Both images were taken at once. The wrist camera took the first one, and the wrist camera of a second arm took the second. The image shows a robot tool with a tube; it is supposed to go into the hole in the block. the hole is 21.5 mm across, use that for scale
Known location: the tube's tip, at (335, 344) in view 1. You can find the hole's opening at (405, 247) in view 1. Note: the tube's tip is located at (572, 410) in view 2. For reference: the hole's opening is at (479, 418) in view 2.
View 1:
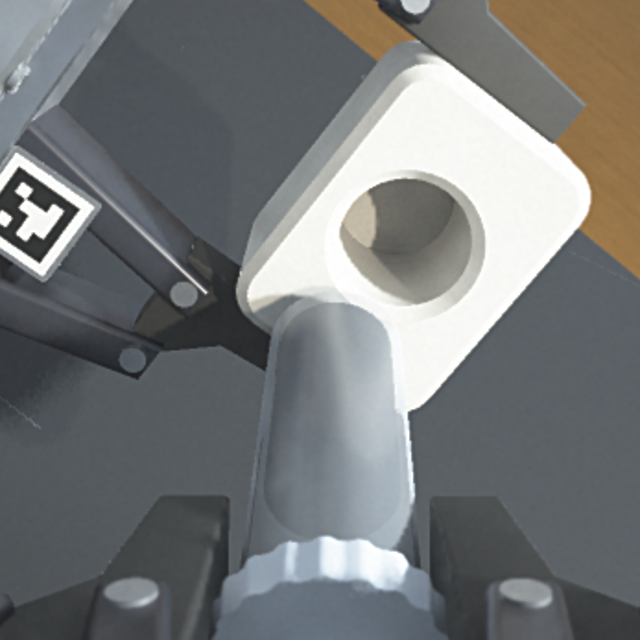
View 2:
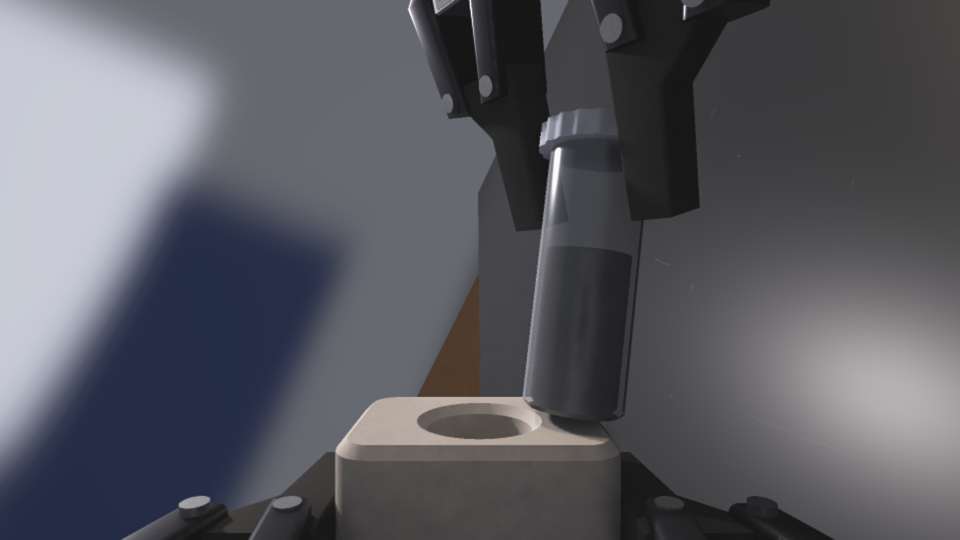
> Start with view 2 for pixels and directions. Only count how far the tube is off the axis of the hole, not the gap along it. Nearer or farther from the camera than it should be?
farther
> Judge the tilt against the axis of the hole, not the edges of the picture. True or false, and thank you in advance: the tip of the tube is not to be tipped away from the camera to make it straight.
False
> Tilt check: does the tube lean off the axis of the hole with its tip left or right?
left
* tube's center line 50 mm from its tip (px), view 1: (330, 599)
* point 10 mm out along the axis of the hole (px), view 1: (410, 270)
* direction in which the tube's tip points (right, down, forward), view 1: [0.00, -0.37, 0.93]
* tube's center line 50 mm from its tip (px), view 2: (597, 173)
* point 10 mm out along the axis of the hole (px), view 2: (479, 370)
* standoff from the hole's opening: 1.5 mm
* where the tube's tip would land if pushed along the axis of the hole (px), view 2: (572, 417)
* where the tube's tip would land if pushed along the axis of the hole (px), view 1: (335, 339)
